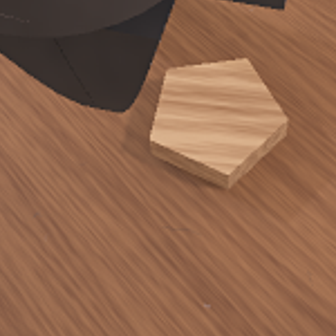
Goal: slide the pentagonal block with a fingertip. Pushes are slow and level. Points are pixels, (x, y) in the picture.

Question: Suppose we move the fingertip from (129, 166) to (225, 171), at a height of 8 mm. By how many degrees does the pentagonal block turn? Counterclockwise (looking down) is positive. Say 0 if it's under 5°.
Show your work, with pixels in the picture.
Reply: In the picture, it goes mostly right.
The center of mass is at (216, 118).
The push's line passes below the center of mass.
Pushing right, below the center of mass, turns it counterclockwise.
Answer: 17
